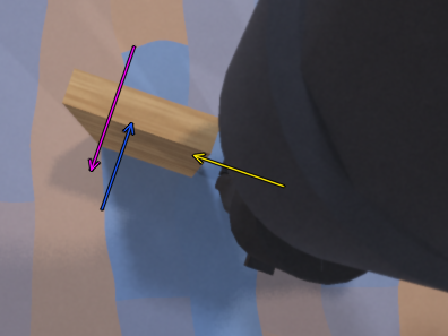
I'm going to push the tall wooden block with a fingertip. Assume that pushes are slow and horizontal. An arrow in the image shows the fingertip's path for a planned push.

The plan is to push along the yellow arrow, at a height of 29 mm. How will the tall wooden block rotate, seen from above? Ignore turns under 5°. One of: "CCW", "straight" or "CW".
straight
